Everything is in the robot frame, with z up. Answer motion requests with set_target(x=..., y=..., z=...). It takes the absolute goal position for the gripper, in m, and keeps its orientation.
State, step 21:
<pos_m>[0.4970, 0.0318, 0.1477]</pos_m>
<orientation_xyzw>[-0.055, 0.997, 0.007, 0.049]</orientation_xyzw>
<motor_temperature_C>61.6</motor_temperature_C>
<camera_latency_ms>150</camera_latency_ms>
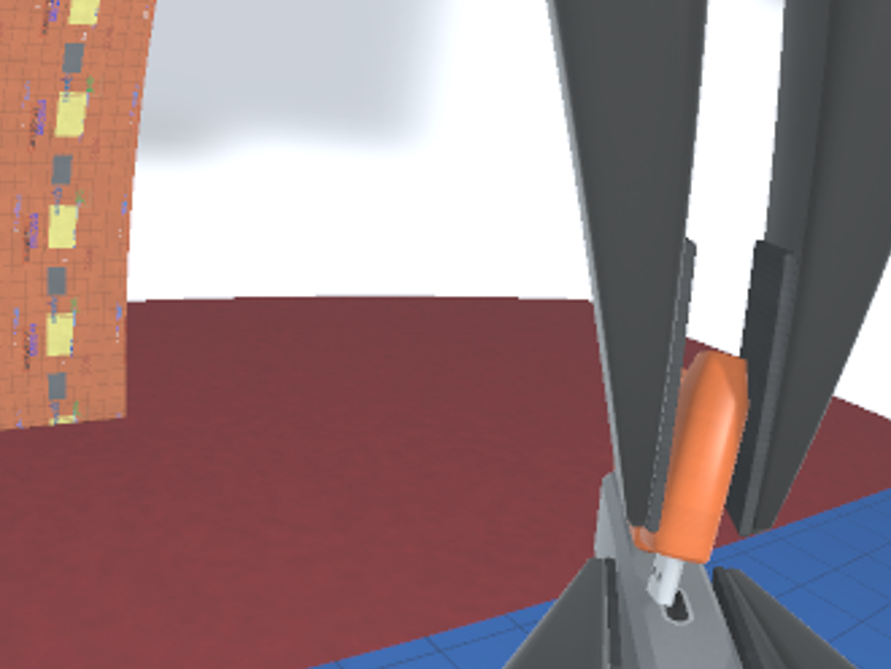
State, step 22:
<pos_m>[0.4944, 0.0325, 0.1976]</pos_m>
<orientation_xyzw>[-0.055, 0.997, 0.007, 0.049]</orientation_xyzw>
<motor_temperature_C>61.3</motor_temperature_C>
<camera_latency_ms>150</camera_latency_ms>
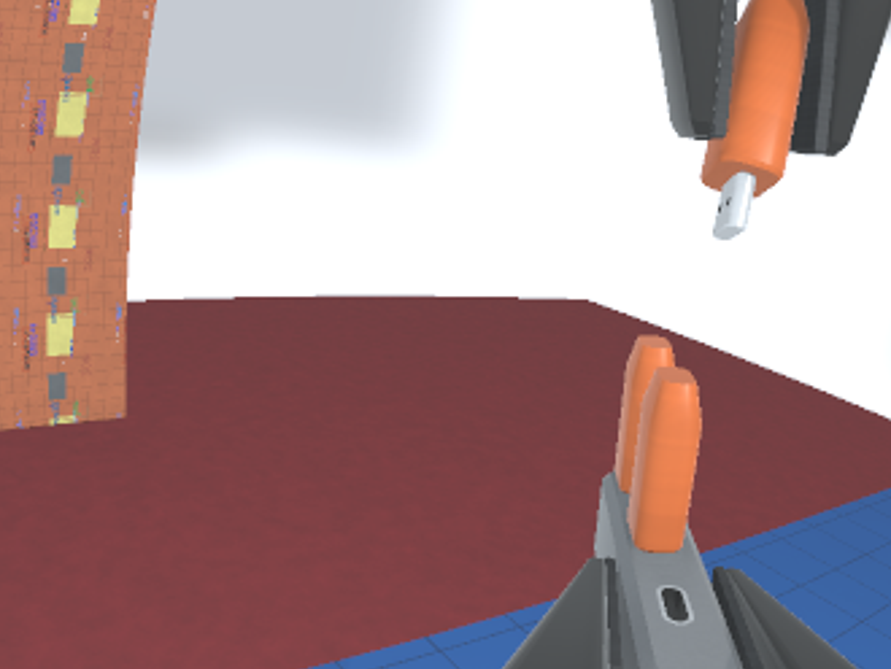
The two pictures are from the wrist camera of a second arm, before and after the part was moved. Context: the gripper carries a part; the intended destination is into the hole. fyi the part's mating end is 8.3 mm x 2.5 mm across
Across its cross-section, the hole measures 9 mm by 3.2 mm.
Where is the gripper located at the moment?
[0.4944, 0.0325, 0.1976]

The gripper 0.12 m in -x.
set_target(x=0.3744, y=0.0325, z=0.1976)

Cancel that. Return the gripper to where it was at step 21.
set_target(x=0.4970, y=0.0318, z=0.1477)

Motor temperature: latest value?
61.3 C
